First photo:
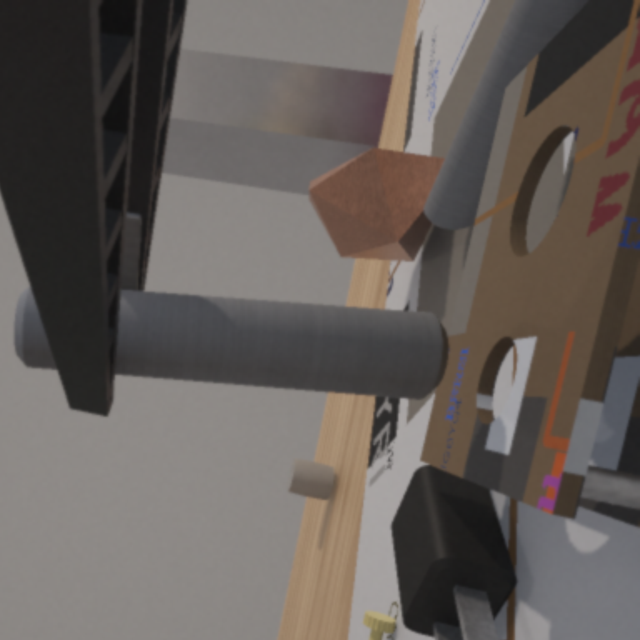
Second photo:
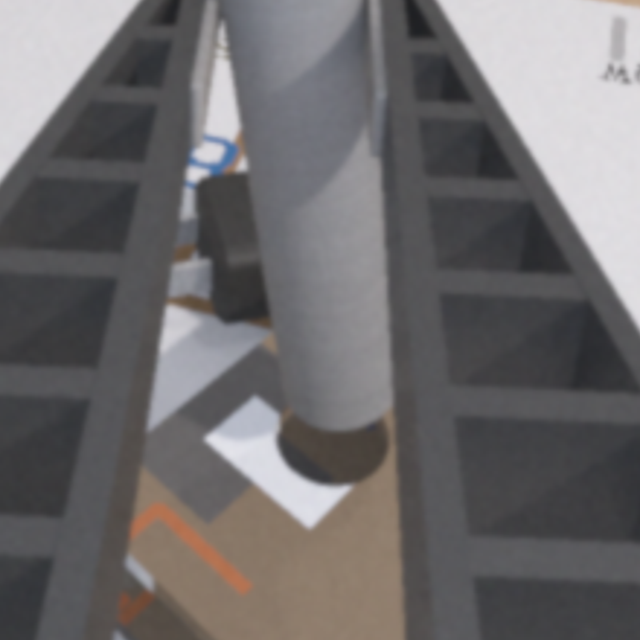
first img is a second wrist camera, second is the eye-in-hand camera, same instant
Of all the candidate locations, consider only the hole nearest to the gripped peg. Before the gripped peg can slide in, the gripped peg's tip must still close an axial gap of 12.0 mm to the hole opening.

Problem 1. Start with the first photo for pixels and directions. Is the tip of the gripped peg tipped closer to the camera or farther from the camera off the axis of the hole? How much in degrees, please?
farther, 7°
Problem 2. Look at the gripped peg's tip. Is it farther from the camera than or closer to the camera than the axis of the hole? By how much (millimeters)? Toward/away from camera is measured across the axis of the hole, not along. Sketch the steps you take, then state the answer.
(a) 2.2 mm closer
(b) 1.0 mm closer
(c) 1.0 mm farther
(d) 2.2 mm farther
The first photo: tip at [434, 357], hole at [495, 380]
The second photo: tip at [343, 390], hole at [332, 435]
Let g be the gap along the axis, d the offset away from the first photo's camera, and s the offset downward in the first photo
s ≈ -2.2 mm
In the first photo it looks 11.0 mm out along the axis: 0.94 g + 0.33 d = 11.0
In the second photo it looks 1.0 mm across the axis (right is positive): 0.66 d - 0.75 s = 1.0
Solving: g = 12.0 mm, d = -1.0 mm
=> b
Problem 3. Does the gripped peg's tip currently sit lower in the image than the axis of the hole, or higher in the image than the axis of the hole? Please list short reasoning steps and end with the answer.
Tip at [434, 357], hole at [495, 380]
Gap along the axis ≈ 12.0 mm
Pushed straight in, it lands at [500, 369]
Its miss has a component of 11.6 px up in the image
Scale that way ≈ 5.36 px/mm
Offset = 11.6 / 5.36 = 2.2 mm
=> higher
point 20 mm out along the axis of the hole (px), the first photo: [387, 359]
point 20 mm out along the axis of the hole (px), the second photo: [340, 336]
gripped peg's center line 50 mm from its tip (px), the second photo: [305, 100]
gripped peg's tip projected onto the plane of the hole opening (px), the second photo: [338, 448]
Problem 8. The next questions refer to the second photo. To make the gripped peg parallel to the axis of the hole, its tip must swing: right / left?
left
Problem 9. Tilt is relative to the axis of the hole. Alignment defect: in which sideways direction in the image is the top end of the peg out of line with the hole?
Left
